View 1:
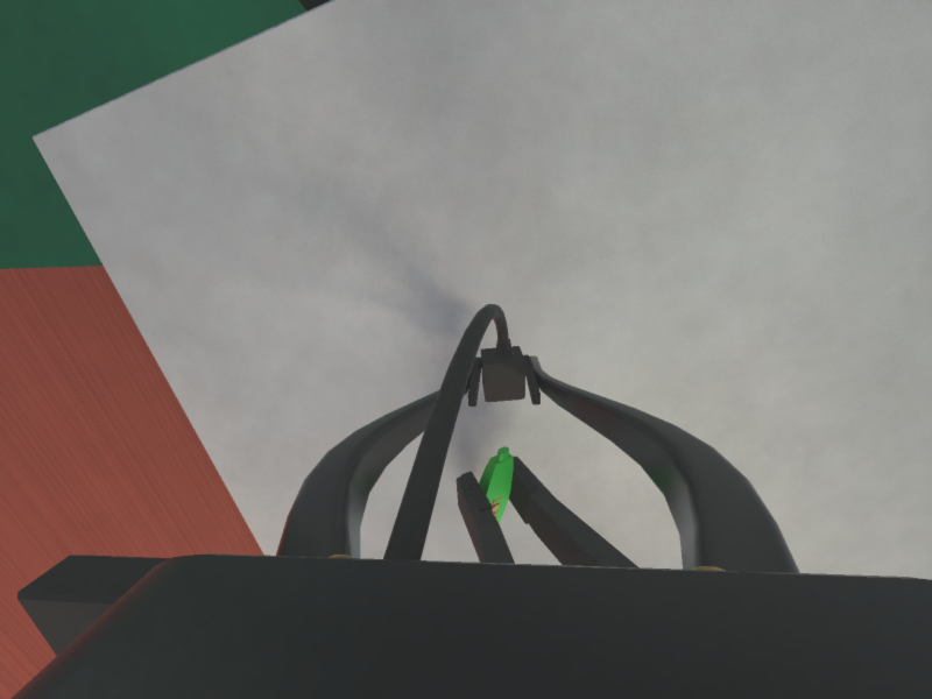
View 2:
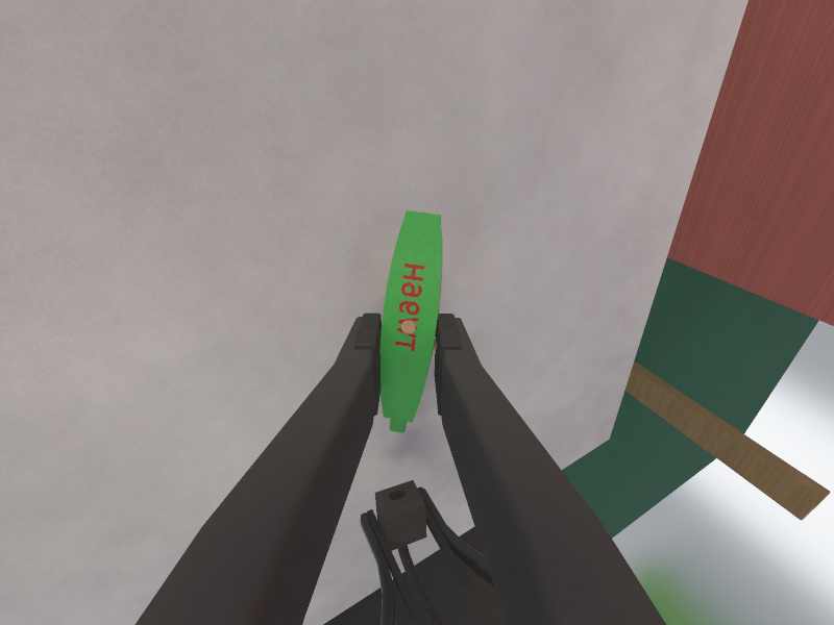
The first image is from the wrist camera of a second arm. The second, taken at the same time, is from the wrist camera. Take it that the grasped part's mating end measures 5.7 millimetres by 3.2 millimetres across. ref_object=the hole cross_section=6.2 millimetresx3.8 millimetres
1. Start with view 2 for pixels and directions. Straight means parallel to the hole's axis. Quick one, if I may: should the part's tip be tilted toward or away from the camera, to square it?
Away

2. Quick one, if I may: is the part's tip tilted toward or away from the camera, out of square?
Toward

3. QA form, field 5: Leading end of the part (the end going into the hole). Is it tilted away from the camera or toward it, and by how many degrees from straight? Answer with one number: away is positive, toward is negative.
-6°

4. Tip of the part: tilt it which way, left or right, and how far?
9° to the right

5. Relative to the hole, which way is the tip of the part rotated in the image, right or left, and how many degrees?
Left, 9 degrees

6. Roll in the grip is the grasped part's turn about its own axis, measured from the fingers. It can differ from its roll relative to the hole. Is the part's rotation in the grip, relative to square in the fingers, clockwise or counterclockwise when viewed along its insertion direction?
Clockwise

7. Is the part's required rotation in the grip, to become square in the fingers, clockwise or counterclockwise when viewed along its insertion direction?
Counterclockwise

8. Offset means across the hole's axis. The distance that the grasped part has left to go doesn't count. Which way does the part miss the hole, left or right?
right

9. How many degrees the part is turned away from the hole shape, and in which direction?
30° clockwise

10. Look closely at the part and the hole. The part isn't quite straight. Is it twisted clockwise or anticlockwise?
clockwise

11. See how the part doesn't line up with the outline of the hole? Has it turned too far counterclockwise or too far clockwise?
clockwise

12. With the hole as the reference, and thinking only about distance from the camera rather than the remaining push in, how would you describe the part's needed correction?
Further from the camera

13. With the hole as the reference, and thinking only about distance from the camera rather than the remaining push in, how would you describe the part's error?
Closer to the camera than the target
